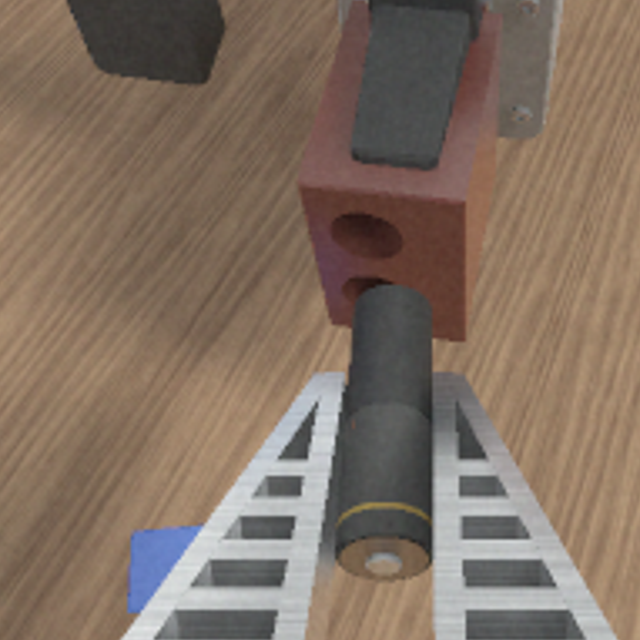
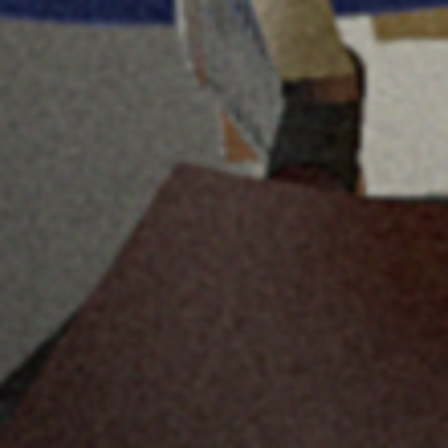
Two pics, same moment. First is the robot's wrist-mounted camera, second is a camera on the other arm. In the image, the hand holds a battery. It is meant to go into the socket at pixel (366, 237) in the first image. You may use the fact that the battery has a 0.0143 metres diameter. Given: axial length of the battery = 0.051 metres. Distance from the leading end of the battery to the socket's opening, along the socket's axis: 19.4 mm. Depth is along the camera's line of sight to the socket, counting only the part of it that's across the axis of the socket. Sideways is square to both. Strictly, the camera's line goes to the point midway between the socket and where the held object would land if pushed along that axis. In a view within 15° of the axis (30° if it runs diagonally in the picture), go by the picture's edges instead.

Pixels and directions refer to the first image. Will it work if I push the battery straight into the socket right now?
No. Swing the battery's rear end 7° to the left and 14° away from the viewer, pivoting on its tip. Move the battery 8.1 mm to the left and 7.2 mm away from the viewer. Then guide it straight in.
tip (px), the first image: (392, 311)
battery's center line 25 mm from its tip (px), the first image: (389, 422)
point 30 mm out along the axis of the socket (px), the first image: (332, 369)
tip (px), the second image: (308, 202)
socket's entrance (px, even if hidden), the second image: (300, 249)
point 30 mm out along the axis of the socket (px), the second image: (354, 118)
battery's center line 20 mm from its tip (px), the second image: (318, 141)
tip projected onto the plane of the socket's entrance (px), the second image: (270, 290)
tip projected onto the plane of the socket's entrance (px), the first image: (412, 225)
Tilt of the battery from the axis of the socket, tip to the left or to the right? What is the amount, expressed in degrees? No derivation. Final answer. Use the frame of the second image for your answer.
7° right
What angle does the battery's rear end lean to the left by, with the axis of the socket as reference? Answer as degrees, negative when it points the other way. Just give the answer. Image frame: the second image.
7
